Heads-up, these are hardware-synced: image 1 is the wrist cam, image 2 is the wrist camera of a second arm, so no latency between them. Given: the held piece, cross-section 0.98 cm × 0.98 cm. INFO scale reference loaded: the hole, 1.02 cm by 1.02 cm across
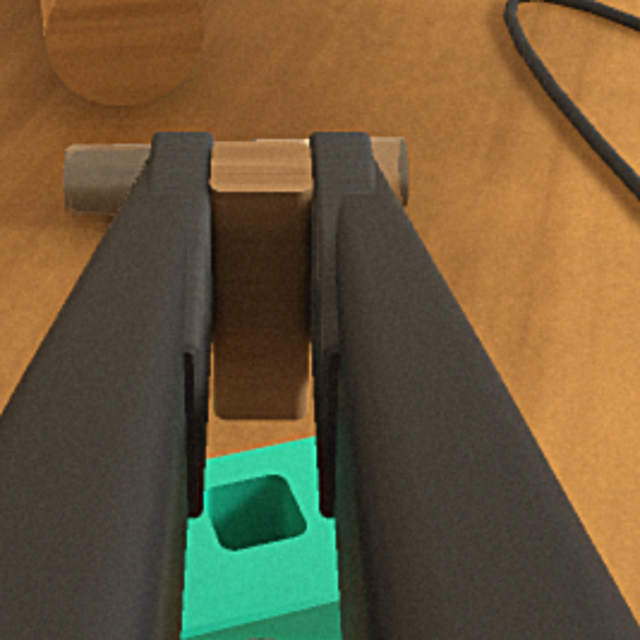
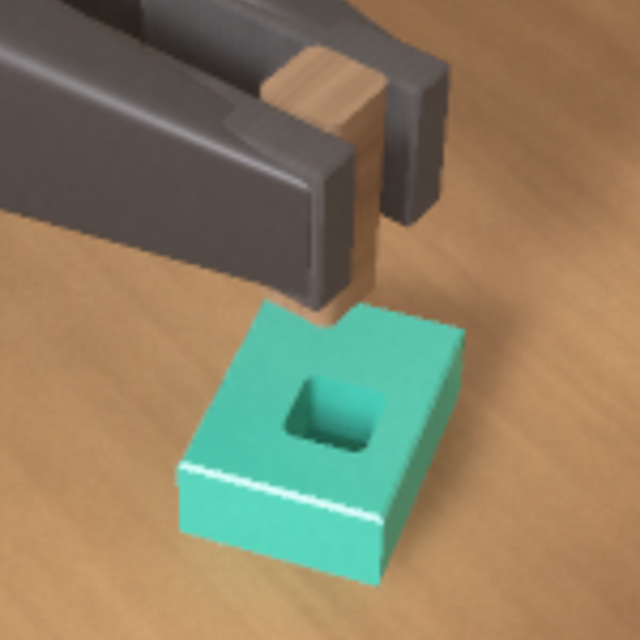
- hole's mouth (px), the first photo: [254, 511]
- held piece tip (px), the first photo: [261, 389]
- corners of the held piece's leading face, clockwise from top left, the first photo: [216, 359], [306, 359], [309, 420], [213, 420]
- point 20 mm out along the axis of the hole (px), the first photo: [254, 366]
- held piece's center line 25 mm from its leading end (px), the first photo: [261, 184]
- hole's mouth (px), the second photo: [335, 413]
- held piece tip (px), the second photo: [318, 287]
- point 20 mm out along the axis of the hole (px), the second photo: [340, 285]
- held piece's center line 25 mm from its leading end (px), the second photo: [323, 101]
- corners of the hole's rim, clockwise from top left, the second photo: [308, 373], [390, 394], [363, 455], [279, 432]
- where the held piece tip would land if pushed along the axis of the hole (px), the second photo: [314, 407]
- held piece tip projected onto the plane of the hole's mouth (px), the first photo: [260, 527]
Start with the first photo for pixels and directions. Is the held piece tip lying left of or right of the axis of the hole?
right
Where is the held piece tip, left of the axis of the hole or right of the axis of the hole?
right
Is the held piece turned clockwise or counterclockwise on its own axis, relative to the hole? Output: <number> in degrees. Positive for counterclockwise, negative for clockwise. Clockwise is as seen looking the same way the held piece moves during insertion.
-17
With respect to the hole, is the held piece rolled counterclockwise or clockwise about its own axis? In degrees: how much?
clockwise, 17 degrees
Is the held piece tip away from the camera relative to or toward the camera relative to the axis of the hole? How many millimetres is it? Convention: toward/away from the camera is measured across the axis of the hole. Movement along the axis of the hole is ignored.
toward, 2 mm
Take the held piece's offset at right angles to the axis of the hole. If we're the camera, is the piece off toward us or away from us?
toward us
